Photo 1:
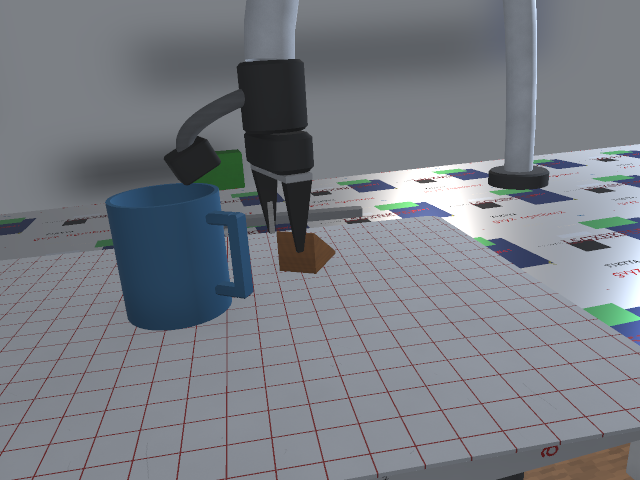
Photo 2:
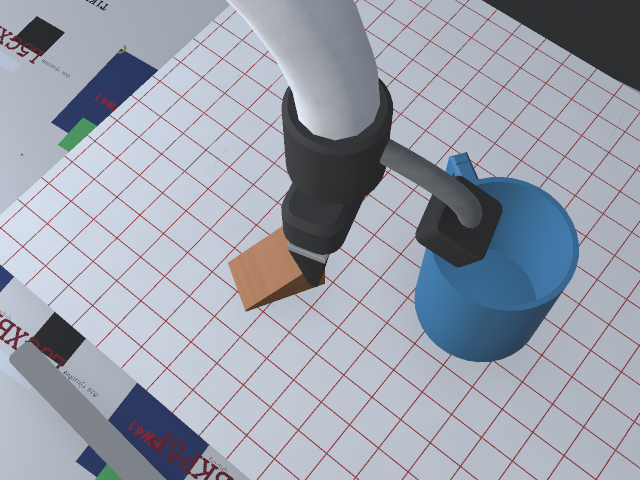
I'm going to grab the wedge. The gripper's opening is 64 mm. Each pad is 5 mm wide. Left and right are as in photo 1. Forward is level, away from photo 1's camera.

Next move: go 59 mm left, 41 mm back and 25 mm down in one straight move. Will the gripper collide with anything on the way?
Yes.
